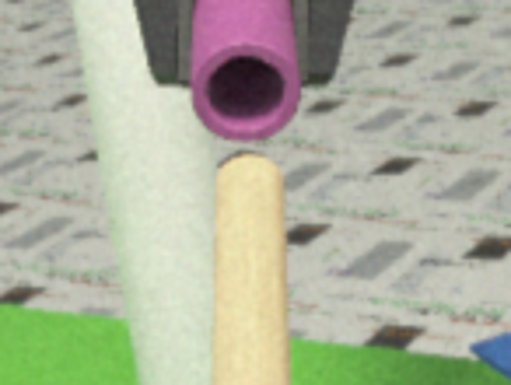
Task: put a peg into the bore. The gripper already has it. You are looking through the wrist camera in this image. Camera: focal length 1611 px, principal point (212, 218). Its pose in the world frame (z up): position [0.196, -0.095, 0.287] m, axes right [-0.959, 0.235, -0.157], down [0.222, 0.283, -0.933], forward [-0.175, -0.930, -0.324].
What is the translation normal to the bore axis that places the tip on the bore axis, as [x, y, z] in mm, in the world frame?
[0.0, 0.0, -0.1]
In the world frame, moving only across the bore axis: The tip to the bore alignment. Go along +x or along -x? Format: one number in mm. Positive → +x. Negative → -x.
0
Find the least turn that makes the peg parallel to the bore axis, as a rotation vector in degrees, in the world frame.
[11, -2, 2]
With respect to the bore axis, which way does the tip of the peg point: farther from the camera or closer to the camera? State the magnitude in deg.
11 degrees closer
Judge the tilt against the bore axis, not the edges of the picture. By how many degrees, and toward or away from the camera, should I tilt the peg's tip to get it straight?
11 degrees, away from the camera.
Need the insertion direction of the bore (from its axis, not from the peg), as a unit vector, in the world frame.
[-0.26, -0.95, 0.15]
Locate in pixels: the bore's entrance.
(245, 93)
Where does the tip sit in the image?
(249, 179)
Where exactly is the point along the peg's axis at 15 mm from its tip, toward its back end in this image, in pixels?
(250, 269)
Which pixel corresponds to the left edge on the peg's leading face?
(221, 180)
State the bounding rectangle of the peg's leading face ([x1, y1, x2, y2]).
[221, 157, 277, 202]
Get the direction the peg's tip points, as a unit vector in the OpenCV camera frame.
[0.01, -0.63, 0.78]
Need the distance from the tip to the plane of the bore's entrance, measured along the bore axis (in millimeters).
24
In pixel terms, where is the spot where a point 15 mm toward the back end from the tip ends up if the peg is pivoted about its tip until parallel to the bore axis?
(252, 245)
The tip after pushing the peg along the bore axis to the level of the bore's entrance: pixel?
(245, 92)
